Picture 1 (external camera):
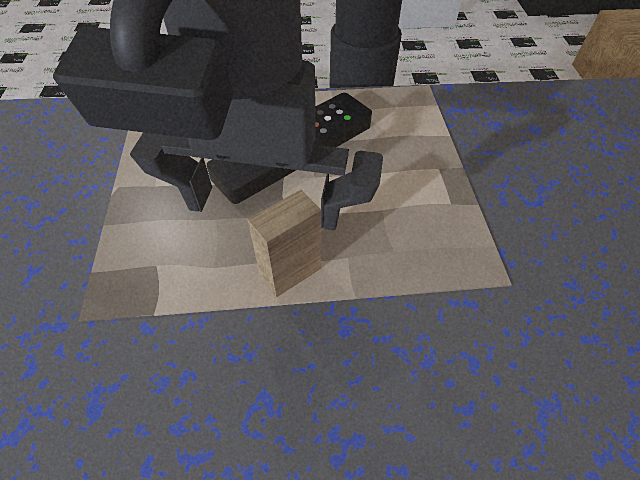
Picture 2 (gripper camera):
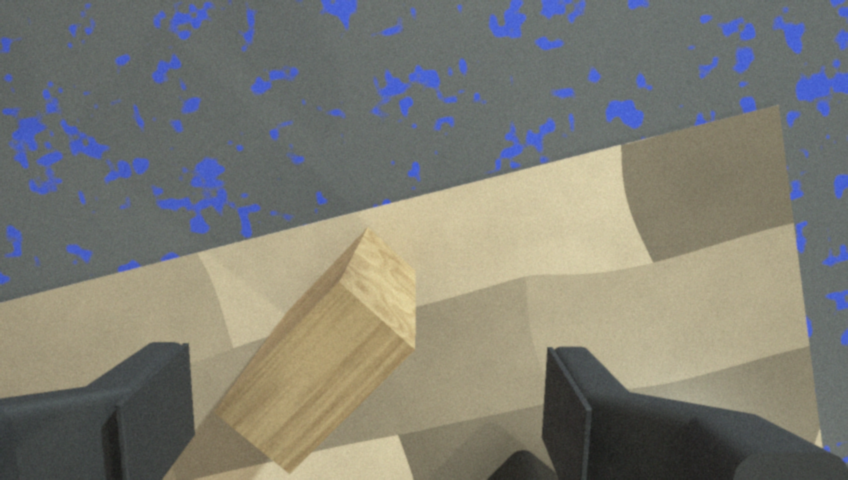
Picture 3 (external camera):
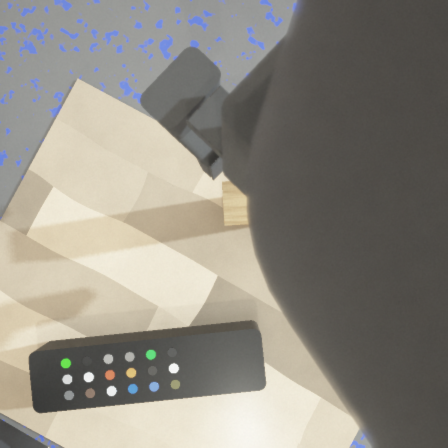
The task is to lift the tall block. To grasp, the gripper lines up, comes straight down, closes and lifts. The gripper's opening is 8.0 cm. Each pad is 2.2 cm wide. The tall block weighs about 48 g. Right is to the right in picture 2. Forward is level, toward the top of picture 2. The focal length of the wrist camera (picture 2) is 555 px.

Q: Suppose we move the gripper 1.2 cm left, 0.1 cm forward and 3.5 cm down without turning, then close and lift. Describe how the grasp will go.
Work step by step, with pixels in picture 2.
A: Open fingertips: (199, 330) and (476, 333)
Their height above the table: 4.5 cm
Way in: clear.
The fingers overlap it by 3.1 cm from their tips.
Width at the pads: 4.6 cm
Once gripped, the pads press on it head-on.
Weight: about 48 g
Center of mass: (336, 326), 0.1 cm horizontally from the middle of where it's gripped
The pads can hold that.
Answer: It's held firmly, and lifts cleanly.
